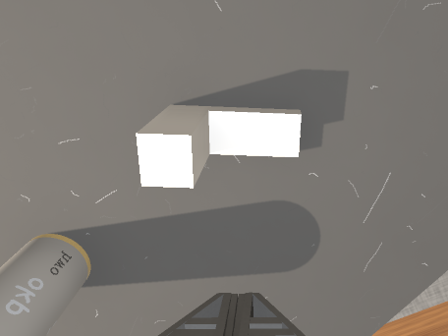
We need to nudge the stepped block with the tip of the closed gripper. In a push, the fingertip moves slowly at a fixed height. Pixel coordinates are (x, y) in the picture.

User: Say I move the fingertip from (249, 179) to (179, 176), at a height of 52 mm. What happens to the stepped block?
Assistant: It slides, and turns clockwise by about 25° (seen from above).
